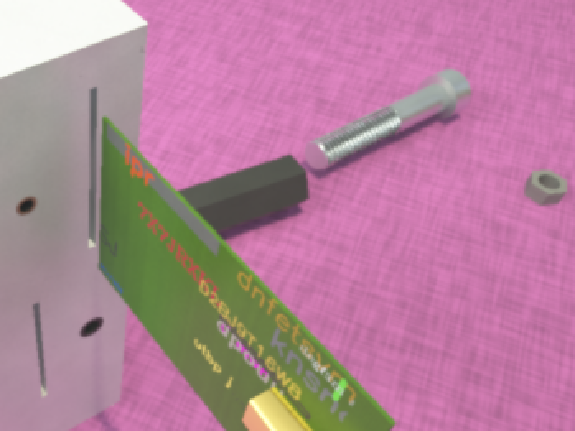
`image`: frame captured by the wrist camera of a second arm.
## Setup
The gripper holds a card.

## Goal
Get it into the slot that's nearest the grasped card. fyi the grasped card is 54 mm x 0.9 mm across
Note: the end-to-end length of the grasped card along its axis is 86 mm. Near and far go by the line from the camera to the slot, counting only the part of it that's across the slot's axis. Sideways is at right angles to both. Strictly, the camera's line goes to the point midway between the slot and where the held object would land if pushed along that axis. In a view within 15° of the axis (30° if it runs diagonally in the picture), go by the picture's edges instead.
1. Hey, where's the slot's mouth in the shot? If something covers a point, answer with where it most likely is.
(92, 176)
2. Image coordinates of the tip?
(101, 200)
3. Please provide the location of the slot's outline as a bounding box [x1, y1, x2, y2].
[89, 87, 97, 247]
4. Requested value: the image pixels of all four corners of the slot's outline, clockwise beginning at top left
(89, 90), (97, 87), (95, 244), (89, 247)
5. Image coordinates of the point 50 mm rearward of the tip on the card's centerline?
(226, 347)
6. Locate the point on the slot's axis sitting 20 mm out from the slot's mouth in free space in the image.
(137, 226)
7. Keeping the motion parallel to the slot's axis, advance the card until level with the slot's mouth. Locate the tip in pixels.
(87, 184)
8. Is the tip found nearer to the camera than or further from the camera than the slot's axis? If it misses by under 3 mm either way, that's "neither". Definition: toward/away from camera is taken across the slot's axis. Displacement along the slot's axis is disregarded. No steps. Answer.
neither
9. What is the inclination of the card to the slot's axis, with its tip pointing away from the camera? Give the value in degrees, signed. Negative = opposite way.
0
